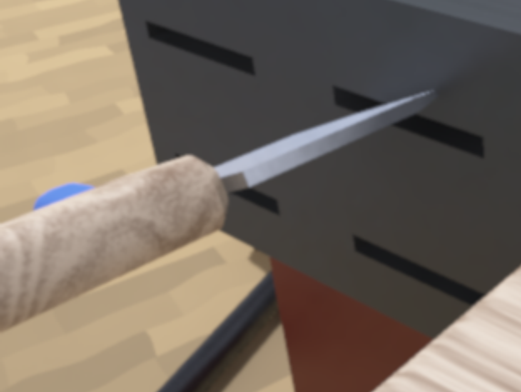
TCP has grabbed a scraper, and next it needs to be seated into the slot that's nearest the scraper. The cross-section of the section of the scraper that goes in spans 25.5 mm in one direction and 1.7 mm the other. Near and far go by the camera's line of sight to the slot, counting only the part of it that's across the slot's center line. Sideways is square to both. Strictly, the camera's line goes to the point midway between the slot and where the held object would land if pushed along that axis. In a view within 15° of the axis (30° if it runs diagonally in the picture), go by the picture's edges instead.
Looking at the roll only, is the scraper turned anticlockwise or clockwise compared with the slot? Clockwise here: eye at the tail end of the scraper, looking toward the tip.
anticlockwise
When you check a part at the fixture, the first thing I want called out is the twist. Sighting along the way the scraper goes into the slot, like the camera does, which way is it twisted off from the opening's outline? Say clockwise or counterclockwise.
counterclockwise
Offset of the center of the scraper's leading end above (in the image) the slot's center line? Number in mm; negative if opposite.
2.2
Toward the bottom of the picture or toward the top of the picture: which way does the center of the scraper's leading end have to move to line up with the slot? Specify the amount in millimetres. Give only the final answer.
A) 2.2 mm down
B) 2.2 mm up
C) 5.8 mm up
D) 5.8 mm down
A
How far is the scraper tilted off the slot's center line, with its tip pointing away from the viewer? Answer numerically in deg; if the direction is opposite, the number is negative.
2
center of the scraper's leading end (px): (396, 105)
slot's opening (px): (404, 120)
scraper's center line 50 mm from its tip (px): (15, 267)
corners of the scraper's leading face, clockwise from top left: (357, 113), (437, 89), (439, 95), (359, 119)
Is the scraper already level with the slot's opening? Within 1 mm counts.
yes
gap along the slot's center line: 0.5 mm
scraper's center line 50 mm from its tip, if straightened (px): (30, 310)
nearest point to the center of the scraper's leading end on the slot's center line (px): (402, 121)
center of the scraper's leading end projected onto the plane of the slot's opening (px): (399, 103)
